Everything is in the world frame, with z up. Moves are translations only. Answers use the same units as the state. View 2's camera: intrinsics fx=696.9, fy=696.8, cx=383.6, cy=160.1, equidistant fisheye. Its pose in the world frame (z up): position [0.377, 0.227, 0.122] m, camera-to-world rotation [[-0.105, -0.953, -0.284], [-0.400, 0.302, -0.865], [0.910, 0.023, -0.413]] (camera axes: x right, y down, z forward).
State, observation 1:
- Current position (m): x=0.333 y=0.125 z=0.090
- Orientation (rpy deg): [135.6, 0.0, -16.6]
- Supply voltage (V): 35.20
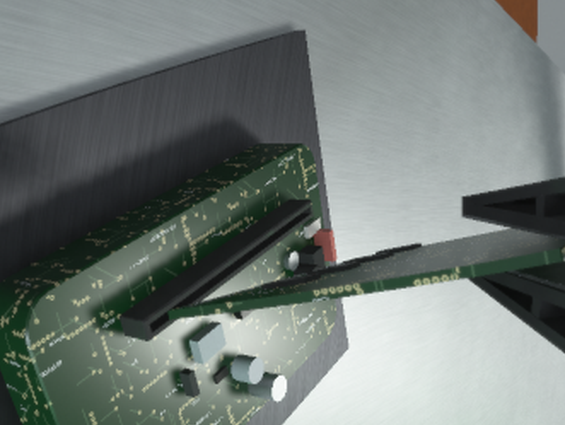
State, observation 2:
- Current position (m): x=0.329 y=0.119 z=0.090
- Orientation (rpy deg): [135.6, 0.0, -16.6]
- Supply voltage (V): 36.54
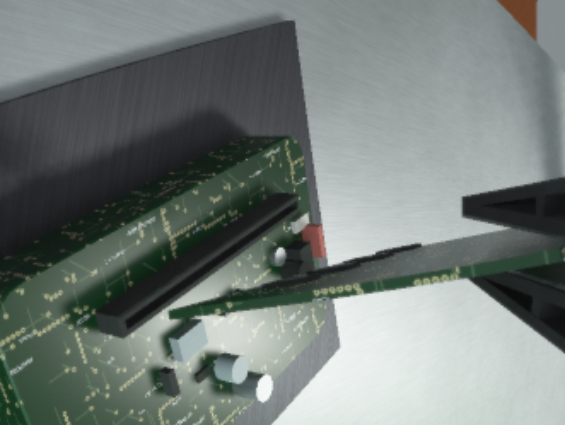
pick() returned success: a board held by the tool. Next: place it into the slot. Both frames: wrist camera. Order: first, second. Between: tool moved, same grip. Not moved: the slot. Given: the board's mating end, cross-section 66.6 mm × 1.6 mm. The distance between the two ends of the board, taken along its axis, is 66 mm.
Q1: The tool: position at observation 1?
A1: x=0.333 y=0.125 z=0.090

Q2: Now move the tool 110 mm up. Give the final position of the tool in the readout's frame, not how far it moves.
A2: x=0.329 y=0.119 z=0.200
